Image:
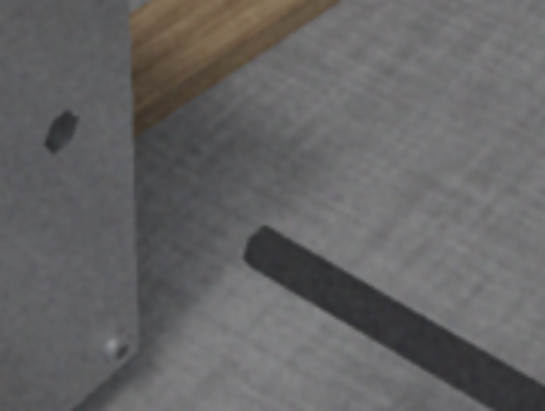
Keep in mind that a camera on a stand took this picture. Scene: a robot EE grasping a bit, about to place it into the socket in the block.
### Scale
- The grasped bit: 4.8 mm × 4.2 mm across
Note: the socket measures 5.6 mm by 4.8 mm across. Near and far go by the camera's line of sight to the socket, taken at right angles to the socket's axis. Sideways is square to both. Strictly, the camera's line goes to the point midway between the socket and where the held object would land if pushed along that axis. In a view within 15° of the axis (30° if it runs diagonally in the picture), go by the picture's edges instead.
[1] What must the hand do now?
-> It's lined up and straight, so guide it straight in.
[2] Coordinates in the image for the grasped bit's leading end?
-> [255, 244]
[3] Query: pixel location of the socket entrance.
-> [61, 131]
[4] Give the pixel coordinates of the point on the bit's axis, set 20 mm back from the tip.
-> [421, 341]
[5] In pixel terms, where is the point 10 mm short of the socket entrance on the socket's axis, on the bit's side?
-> [133, 172]
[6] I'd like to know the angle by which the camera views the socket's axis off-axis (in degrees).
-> 59°
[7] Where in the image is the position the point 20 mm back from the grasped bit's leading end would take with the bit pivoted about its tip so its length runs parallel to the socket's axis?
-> [421, 341]
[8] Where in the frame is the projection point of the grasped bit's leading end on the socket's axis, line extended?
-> [254, 243]
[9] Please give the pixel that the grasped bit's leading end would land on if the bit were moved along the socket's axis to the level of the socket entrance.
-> [62, 132]
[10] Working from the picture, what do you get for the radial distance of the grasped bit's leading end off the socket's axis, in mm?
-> 0 mm
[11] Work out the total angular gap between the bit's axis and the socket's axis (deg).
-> 0°
